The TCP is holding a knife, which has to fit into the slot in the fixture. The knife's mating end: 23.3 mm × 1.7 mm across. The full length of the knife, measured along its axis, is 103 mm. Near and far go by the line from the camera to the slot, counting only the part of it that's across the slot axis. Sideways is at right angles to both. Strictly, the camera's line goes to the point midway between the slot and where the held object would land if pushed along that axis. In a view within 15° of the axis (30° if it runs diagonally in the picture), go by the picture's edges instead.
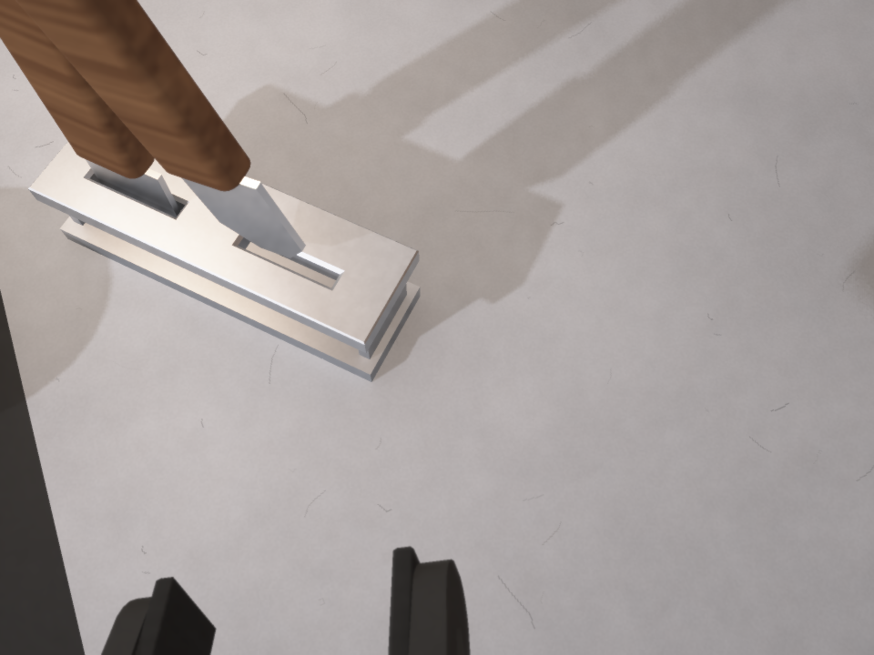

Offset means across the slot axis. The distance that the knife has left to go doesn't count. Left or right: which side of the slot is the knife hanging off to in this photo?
left
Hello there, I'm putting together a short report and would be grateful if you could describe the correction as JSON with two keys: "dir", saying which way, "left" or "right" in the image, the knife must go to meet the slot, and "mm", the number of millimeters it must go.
{"dir": "right", "mm": 2}
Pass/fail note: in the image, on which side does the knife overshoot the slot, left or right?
Left
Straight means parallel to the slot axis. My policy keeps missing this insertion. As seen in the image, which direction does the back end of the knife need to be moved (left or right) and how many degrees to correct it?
Right, 12.0 degrees
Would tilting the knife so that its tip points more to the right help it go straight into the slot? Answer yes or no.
no
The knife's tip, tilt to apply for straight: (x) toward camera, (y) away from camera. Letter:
y
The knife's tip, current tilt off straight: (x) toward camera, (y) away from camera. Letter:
x
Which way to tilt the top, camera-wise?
Toward the camera.
